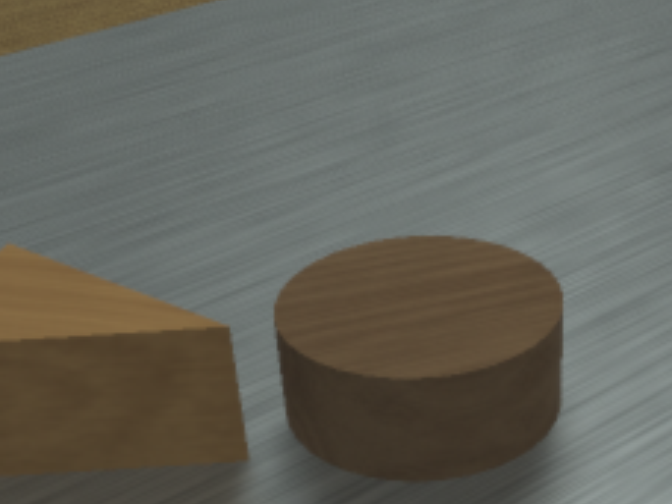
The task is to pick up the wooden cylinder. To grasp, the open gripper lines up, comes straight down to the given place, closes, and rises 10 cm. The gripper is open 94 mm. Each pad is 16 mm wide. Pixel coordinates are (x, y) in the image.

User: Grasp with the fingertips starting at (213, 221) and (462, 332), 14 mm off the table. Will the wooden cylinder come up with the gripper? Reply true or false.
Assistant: false
